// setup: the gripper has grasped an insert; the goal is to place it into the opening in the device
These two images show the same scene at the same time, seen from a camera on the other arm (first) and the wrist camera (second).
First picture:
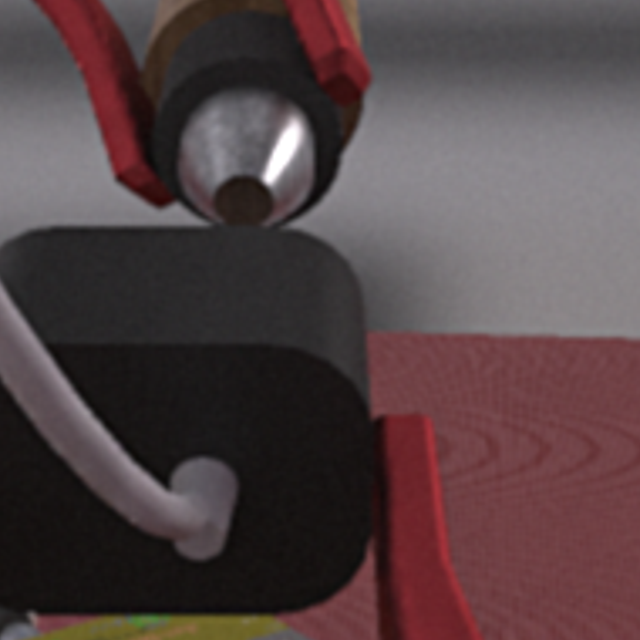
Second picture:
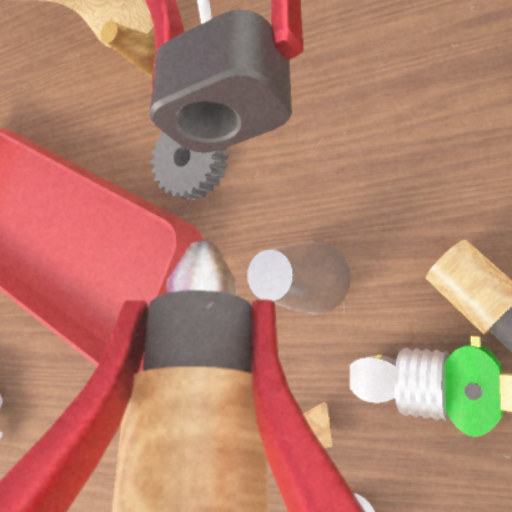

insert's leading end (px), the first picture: (243, 202)
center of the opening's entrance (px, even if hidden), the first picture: (217, 348)
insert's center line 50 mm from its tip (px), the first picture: (257, 32)
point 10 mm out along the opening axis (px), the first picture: (222, 289)
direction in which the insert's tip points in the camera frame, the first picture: [0.00, 0.43, -0.90]
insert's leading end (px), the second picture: (203, 247)
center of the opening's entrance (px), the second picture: (207, 123)
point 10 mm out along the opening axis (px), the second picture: (205, 157)
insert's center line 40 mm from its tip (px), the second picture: (194, 447)
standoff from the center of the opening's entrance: 31.9 mm
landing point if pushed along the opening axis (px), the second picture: (208, 128)
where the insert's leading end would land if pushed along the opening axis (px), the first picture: (230, 368)

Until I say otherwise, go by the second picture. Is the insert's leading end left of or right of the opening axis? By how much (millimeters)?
right, 0.3 mm

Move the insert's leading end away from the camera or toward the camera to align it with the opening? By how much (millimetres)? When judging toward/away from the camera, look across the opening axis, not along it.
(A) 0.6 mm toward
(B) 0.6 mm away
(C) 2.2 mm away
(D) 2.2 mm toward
D

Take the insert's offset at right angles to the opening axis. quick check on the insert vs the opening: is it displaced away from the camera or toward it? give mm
away from the camera, 2.2 mm
